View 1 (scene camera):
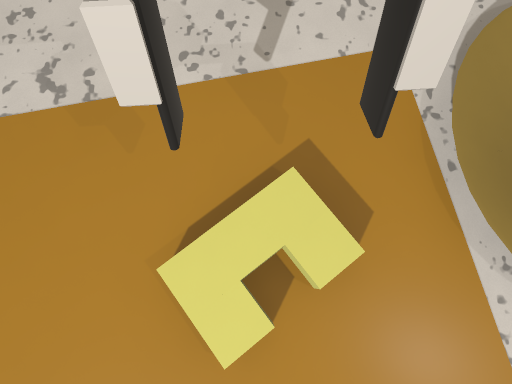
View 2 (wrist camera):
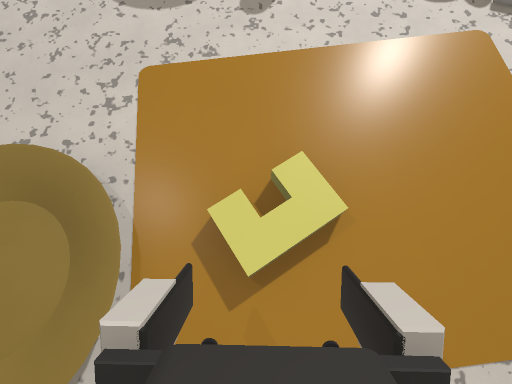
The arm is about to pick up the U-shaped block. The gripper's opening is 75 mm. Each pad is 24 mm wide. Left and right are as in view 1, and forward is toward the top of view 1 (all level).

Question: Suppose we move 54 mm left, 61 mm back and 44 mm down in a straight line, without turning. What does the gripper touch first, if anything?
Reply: The U-shaped block
